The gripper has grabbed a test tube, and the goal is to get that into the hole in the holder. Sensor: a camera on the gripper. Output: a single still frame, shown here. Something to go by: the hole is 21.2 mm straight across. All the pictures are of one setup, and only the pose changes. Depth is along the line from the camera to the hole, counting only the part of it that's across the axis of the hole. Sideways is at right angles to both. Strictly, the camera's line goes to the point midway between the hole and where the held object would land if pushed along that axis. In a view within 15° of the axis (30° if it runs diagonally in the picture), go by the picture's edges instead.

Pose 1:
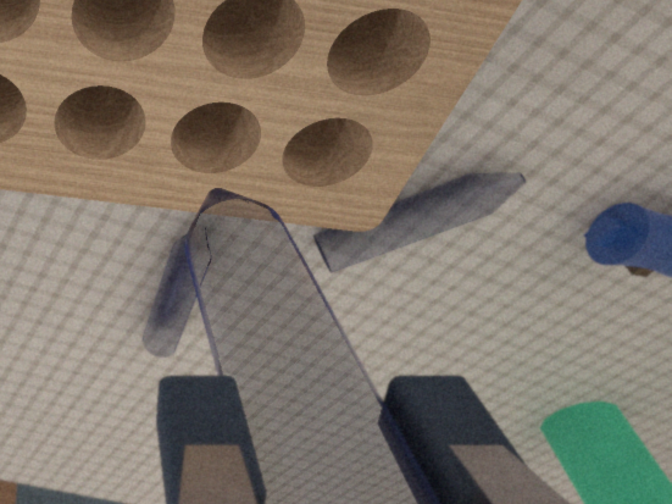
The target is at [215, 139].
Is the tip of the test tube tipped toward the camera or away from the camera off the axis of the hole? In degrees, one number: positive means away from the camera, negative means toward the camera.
+12.7
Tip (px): [217, 197]

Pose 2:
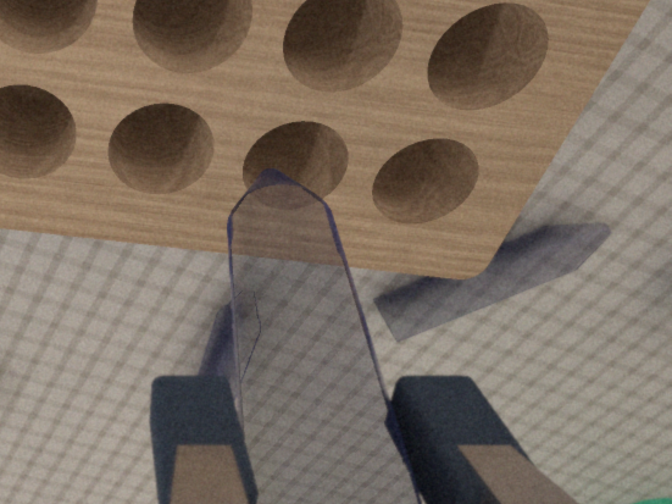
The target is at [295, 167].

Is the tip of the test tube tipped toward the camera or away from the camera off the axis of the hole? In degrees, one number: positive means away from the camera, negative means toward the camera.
+5.0
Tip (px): [270, 177]

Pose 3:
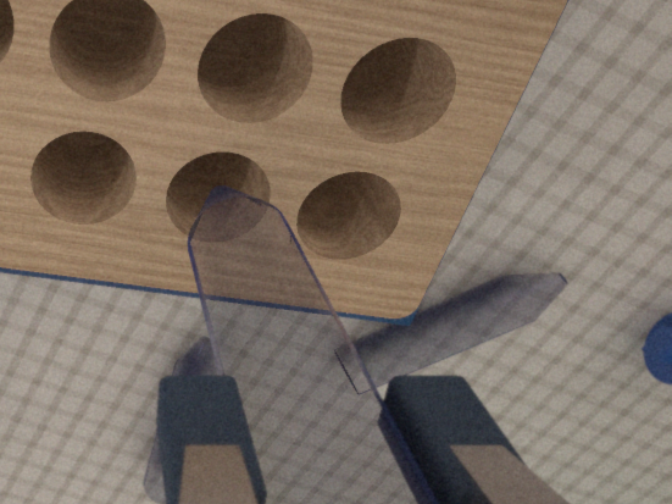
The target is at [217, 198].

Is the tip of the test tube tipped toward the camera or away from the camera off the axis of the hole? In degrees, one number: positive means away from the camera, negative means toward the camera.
0.0
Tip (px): [220, 195]

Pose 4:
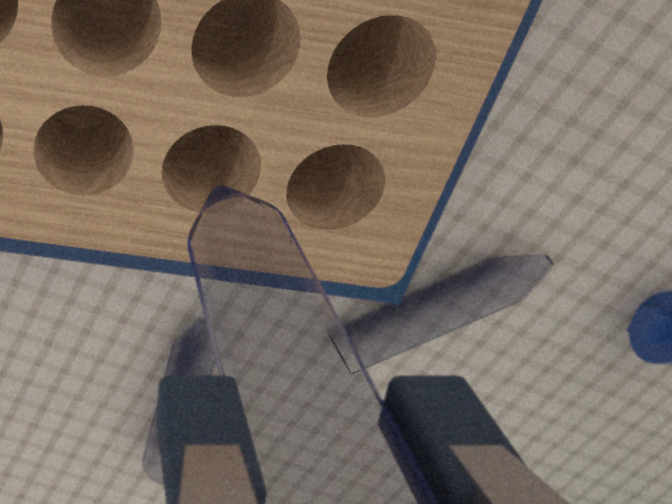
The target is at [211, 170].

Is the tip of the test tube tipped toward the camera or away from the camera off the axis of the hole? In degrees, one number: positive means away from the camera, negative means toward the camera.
0.0
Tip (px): [220, 195]

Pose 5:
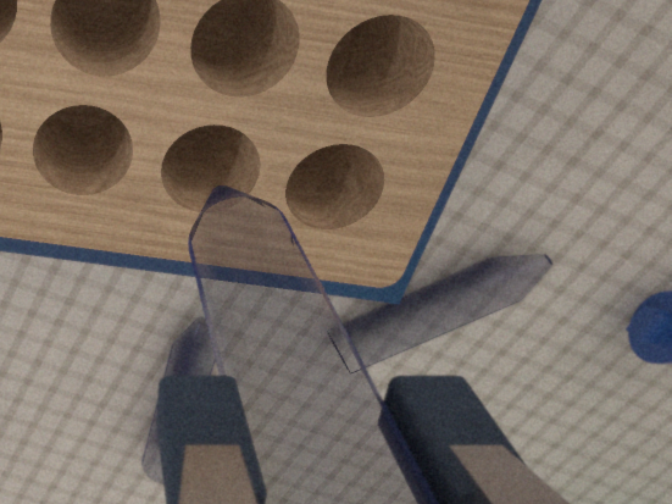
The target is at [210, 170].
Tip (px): [221, 195]

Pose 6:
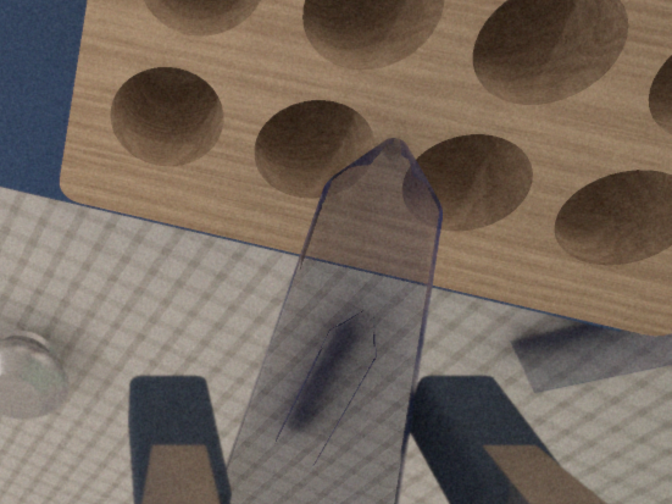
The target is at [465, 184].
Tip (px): [394, 148]

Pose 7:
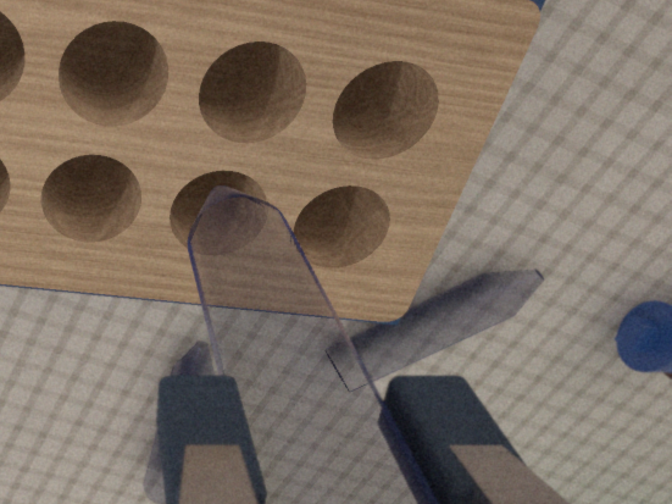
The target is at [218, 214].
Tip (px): [220, 195]

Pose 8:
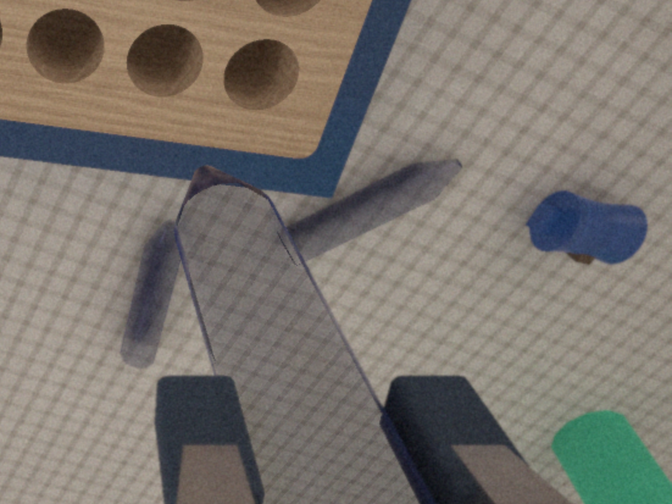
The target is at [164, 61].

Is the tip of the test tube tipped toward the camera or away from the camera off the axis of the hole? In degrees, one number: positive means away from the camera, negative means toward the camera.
-3.1
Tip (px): [204, 175]
